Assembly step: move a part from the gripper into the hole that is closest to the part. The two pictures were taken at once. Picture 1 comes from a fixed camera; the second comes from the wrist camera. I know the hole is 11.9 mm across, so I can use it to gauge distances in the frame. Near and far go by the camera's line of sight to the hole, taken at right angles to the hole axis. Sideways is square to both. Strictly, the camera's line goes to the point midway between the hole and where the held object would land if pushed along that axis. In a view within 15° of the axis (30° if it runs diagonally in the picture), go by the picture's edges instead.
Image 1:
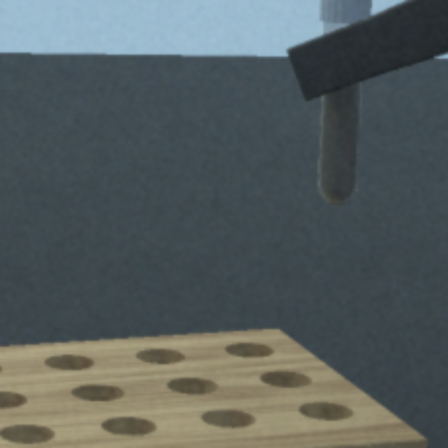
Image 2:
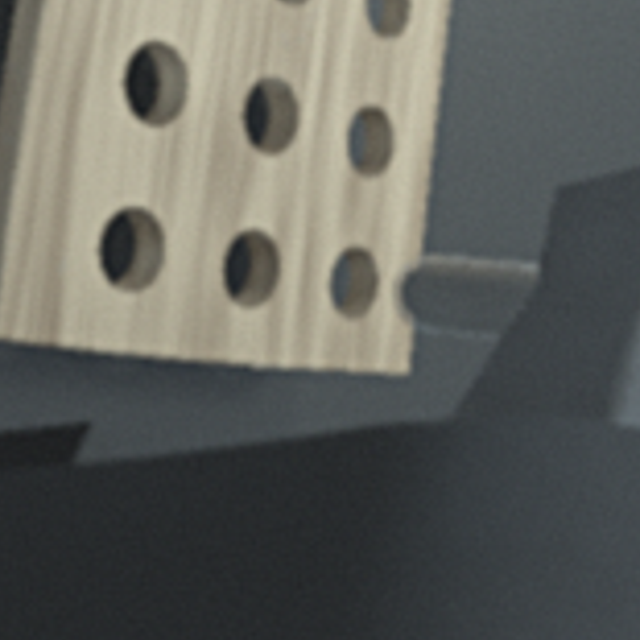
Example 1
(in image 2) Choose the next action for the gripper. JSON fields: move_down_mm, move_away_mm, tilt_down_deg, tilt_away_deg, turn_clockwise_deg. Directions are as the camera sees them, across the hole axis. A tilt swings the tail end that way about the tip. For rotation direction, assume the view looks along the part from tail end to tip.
{"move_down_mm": 0.0, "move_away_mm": 0.0, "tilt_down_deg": 1, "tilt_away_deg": 0, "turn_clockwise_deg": 0}
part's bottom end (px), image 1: (337, 204)
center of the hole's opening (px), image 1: (325, 411)
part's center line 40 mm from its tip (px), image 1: (345, 16)
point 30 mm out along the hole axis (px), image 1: (333, 278)
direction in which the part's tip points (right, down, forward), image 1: [0.01, 0.97, 0.25]
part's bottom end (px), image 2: (400, 290)
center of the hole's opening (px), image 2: (132, 249)
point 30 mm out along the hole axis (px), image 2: (294, 275)
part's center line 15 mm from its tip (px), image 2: (512, 302)
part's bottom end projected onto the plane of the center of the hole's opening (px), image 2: (132, 249)
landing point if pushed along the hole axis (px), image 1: (325, 411)
